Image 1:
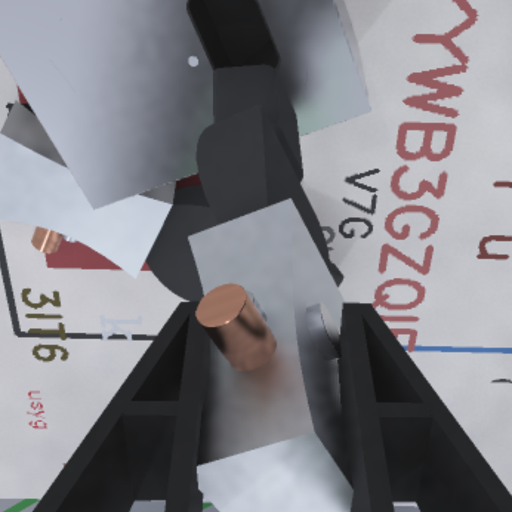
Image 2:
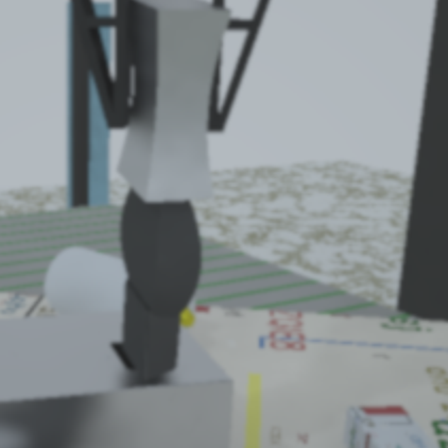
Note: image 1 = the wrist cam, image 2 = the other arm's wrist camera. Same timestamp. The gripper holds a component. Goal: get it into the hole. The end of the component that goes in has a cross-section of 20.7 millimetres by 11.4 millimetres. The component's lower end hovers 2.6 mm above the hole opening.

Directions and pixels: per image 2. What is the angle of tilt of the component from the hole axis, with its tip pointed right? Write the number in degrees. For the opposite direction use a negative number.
-1.9
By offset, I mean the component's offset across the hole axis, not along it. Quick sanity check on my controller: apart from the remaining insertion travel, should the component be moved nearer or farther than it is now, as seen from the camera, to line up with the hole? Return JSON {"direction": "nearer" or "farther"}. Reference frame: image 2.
{"direction": "farther"}
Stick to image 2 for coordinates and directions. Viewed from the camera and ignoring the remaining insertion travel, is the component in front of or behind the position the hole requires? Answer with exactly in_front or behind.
in_front
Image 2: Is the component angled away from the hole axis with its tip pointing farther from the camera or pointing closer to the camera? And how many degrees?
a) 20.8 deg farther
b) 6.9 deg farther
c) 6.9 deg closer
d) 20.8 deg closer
b
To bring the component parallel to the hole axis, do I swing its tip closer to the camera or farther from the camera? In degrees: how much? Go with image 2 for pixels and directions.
6.9 deg closer
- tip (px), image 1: (259, 101)
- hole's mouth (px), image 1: (238, 43)
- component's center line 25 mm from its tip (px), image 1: (264, 177)
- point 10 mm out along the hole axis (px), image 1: (236, 64)
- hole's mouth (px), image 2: (139, 354)
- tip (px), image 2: (150, 360)
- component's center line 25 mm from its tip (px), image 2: (156, 277)
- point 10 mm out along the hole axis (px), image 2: (140, 321)
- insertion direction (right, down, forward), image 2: [-0.02, 0.94, 0.34]
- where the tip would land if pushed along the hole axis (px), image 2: (150, 369)
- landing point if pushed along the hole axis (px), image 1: (259, 95)
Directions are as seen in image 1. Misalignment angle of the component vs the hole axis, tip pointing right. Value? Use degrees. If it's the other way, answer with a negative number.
-2.8
